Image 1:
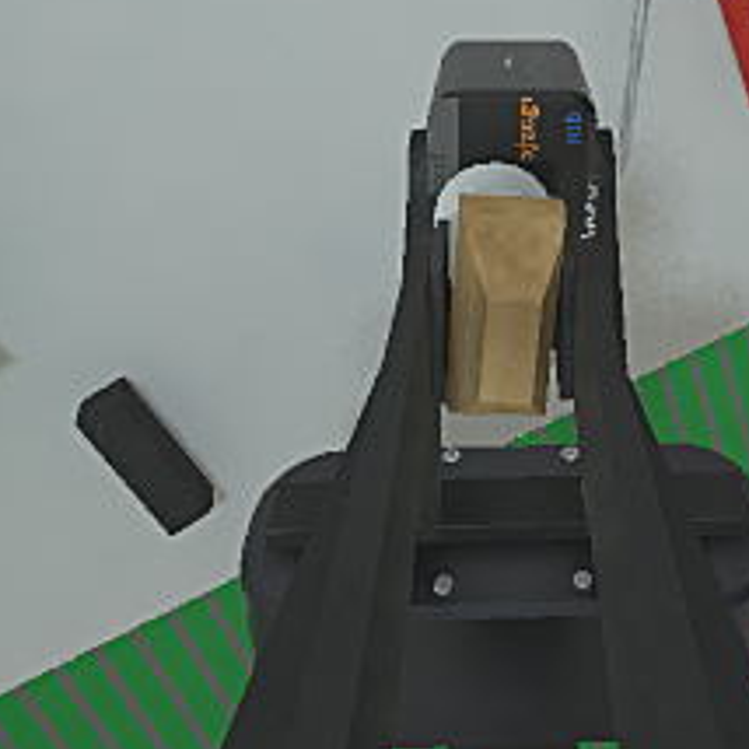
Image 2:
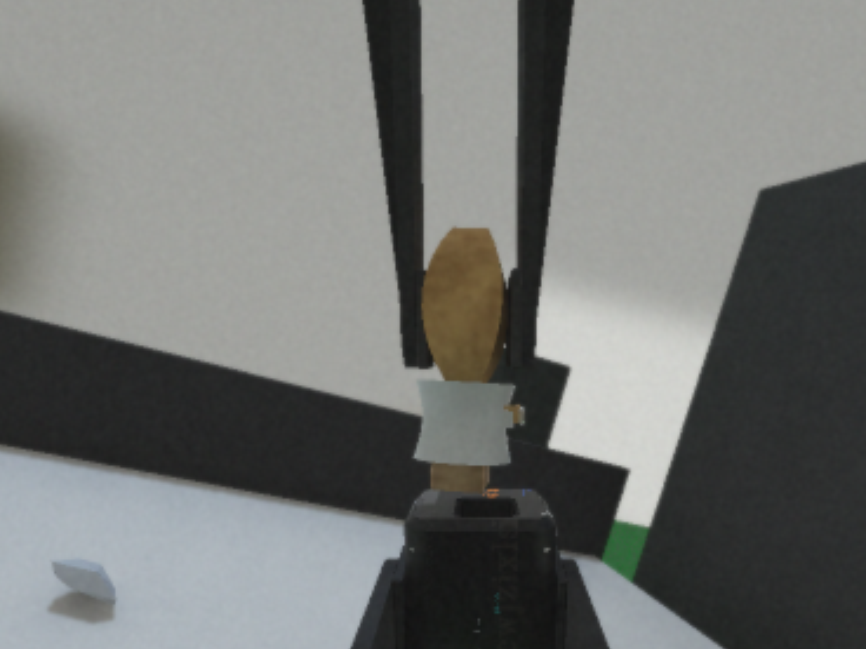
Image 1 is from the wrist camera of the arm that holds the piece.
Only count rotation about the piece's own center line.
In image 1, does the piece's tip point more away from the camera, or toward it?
Away
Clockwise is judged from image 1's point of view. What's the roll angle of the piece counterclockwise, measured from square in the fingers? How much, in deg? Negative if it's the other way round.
-5
